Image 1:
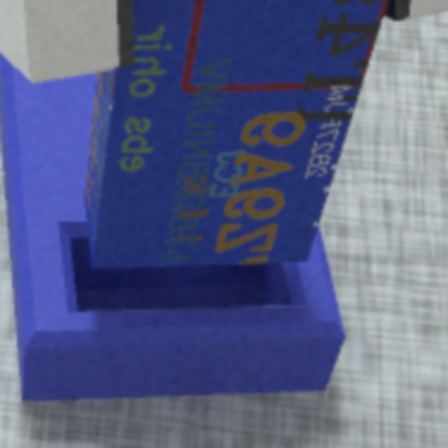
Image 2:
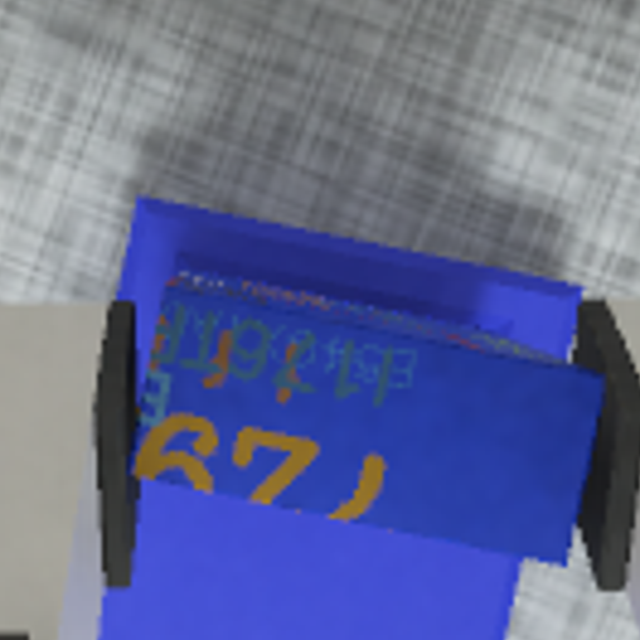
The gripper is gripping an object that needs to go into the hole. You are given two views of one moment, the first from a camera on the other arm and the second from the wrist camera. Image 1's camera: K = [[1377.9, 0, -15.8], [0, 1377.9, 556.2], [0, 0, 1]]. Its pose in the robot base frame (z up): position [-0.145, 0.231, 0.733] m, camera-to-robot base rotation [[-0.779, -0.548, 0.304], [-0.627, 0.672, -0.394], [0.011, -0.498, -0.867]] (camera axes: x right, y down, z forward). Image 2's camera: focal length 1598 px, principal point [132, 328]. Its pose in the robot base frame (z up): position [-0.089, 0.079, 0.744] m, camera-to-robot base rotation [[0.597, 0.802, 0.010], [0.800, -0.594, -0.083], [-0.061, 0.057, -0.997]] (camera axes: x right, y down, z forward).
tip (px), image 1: [193, 231]
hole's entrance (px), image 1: [180, 263]
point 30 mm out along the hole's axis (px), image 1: [206, 132]
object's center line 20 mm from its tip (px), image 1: [212, 142]
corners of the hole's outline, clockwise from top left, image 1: [70, 230], [278, 223], [293, 297], [78, 304]
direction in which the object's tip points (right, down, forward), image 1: [-0.01, 0.50, 0.87]
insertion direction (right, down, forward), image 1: [-0.01, 0.50, 0.87]
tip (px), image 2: [323, 366]
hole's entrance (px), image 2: [326, 369]
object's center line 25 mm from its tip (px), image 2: [338, 387]
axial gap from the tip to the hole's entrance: 0.0088 m
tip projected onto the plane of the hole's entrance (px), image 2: [319, 360]
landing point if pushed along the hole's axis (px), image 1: [186, 266]
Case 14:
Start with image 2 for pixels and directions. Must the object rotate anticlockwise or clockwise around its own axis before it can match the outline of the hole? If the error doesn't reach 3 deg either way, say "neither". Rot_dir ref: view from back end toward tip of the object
neither
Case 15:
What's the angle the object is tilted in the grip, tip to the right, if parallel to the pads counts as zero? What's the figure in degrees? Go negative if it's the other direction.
-0.5
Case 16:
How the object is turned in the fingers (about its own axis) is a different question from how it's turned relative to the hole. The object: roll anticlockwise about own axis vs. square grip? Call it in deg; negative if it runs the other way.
-12.1
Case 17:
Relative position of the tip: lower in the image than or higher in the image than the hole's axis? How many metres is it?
0.0010 m higher
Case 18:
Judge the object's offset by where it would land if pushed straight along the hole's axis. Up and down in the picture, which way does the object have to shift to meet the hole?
Down
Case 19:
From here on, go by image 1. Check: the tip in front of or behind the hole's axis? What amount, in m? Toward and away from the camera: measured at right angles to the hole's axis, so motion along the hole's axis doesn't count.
0.0005 m in front
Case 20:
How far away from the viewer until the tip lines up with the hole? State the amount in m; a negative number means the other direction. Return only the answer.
0.0005
